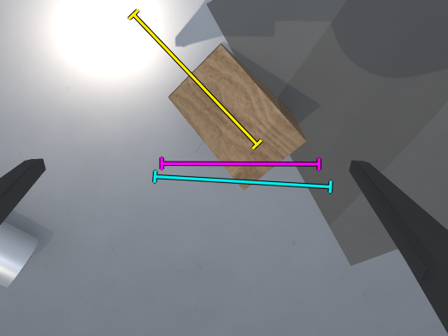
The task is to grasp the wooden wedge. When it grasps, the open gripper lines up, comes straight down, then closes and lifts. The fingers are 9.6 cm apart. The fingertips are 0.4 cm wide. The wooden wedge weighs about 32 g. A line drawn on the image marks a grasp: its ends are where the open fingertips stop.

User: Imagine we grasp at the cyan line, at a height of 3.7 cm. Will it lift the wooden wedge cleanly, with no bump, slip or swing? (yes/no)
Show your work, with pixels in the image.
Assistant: Open fingertips: (155, 176) and (330, 186)
Way in: clear.
Between the pads: nothing. They close 0.2 cm short of it.
Answer: no
